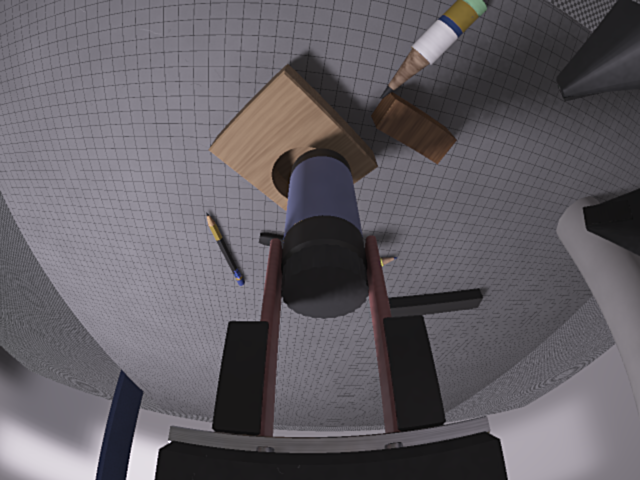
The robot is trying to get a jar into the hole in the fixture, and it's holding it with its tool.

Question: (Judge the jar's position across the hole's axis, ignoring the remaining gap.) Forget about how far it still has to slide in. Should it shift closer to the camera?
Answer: No
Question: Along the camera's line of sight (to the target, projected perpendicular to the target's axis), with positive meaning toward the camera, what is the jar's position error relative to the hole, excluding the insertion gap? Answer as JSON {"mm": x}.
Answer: {"mm": 6.9}
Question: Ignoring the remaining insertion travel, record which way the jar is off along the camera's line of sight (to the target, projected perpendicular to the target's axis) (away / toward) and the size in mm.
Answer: Toward, 6.9 mm
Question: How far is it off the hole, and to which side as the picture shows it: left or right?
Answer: 11.1 mm to the right
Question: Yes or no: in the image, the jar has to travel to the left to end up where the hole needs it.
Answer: Yes
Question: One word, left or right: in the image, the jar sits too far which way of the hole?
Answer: right
